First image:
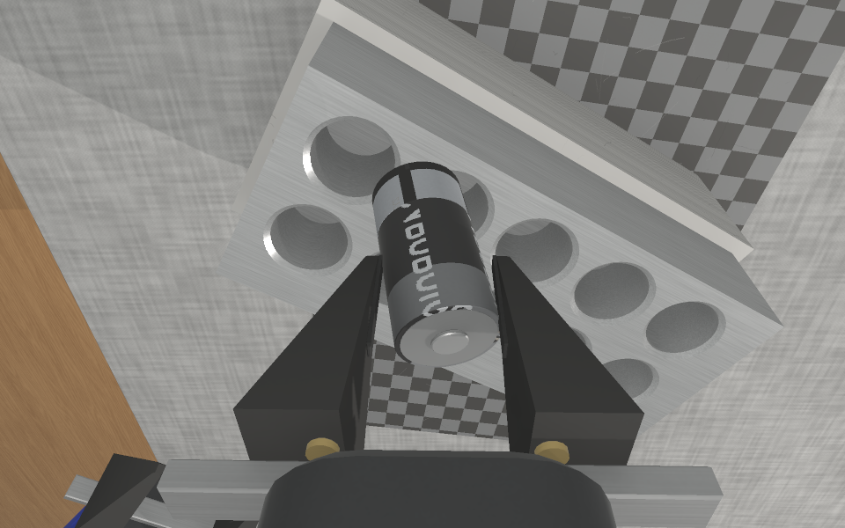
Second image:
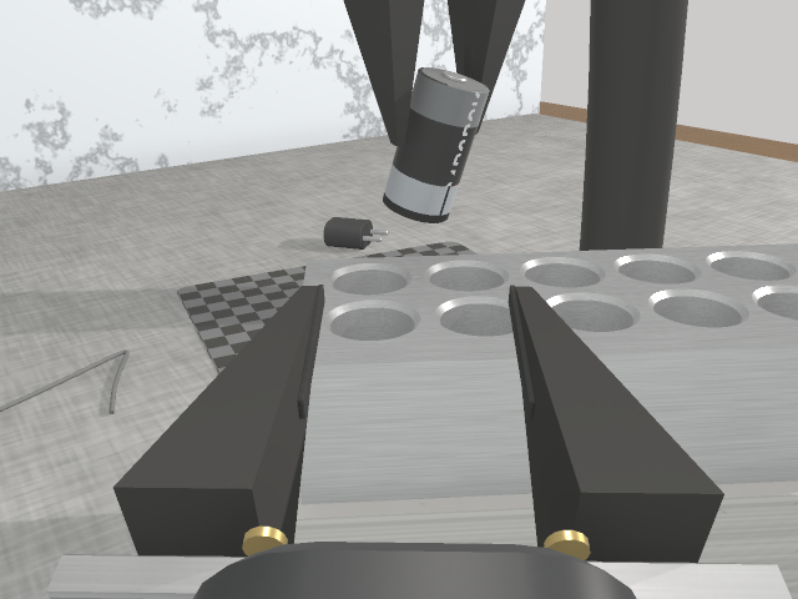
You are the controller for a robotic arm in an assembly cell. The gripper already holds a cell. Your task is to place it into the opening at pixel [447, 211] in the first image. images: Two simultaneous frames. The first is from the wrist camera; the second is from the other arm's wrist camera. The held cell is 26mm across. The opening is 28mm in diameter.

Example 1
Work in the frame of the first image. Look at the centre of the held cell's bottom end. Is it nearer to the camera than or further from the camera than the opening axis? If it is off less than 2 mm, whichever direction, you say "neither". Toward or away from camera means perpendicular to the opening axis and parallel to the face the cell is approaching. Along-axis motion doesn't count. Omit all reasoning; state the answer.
Nearer
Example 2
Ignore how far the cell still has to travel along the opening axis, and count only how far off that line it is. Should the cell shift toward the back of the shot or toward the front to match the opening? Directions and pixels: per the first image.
Toward the back
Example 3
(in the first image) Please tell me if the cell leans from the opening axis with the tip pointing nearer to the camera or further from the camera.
Nearer
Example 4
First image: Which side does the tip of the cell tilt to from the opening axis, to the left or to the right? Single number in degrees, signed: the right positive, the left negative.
-11
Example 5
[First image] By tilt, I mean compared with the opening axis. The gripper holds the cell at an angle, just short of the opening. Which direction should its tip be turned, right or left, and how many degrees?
Right, 11 degrees
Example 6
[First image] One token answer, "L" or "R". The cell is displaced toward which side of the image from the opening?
L
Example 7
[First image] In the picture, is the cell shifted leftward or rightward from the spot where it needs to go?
It's shifted leftward.
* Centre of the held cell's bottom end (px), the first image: (416, 195)
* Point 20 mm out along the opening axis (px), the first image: (448, 245)
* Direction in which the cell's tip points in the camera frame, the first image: [-0.16, -0.75, 0.64]
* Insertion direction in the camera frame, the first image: [0.02, -0.60, 0.80]
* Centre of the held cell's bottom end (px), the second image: (415, 208)
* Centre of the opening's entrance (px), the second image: (466, 274)
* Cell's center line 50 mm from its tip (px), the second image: (454, 78)
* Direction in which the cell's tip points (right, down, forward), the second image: [-0.26, 0.85, 0.46]
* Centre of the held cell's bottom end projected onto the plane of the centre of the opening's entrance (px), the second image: (415, 265)
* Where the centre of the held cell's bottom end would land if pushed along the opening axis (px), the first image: (418, 159)
